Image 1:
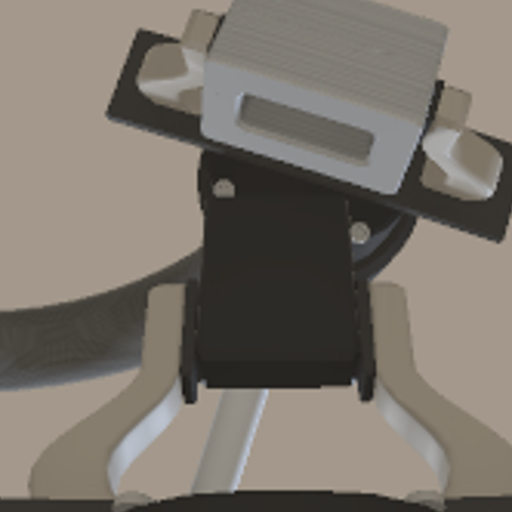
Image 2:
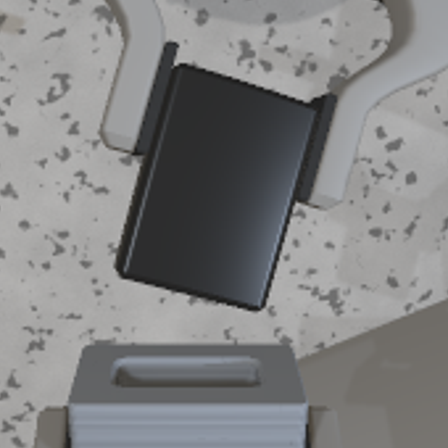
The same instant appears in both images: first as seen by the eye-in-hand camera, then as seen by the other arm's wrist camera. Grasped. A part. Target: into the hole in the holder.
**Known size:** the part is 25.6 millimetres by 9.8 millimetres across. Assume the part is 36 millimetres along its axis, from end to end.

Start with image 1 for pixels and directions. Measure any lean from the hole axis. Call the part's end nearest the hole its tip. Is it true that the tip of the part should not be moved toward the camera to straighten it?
No
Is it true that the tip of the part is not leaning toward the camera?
Yes
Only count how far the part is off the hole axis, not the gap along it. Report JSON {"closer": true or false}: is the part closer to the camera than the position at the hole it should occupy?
{"closer": false}
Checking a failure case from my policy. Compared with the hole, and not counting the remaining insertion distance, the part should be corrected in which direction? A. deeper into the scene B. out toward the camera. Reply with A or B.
B
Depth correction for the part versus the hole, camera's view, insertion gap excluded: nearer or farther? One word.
nearer
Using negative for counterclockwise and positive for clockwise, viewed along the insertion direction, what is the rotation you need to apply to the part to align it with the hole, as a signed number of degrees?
+8.2°
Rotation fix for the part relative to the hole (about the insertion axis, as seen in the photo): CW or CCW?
CW
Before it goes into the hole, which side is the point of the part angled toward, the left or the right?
It's angled toward the left.
